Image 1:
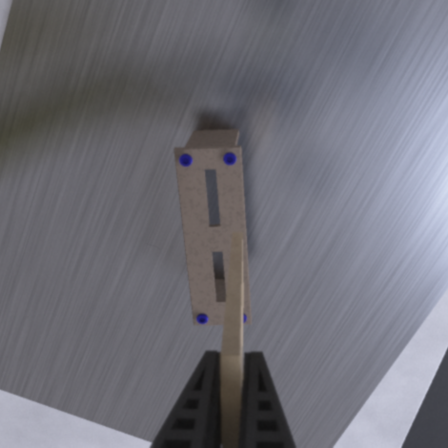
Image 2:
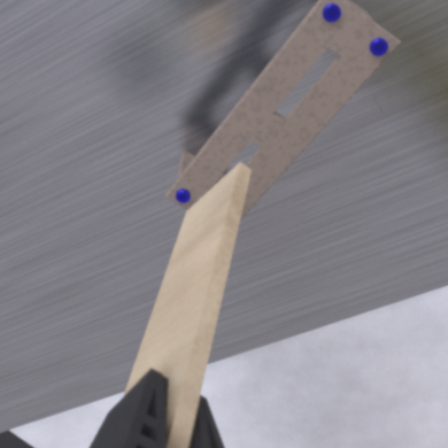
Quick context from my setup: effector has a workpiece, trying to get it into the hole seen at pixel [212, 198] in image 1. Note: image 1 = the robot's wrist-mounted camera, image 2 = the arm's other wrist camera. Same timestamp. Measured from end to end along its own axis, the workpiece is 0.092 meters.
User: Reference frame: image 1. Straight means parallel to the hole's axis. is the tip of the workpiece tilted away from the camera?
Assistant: yes
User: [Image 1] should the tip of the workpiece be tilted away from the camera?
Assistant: no
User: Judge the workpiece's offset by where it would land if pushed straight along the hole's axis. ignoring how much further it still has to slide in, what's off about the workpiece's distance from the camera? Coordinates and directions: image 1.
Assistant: it's too far
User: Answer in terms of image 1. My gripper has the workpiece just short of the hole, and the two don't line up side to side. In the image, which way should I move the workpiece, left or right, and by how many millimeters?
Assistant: Left, 17 mm
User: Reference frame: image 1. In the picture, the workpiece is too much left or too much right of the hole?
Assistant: Too much right
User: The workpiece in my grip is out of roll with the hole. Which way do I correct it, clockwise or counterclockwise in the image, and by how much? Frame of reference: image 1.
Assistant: Counterclockwise, by 2°.
